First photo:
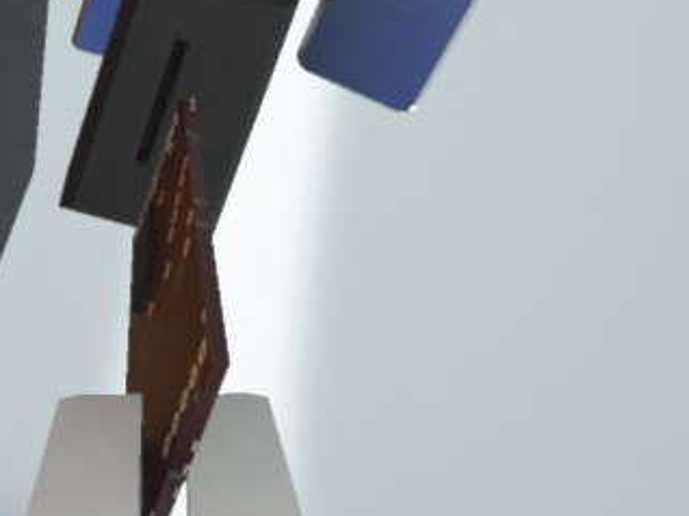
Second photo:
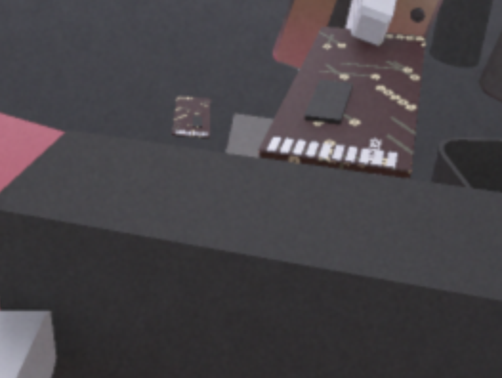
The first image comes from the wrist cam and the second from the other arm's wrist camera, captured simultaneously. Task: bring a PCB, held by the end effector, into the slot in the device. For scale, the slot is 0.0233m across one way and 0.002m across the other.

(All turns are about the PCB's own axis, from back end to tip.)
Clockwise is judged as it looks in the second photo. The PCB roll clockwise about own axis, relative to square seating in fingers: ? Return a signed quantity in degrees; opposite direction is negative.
-18

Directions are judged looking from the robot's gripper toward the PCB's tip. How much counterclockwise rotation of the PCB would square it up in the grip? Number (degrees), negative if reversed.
+18
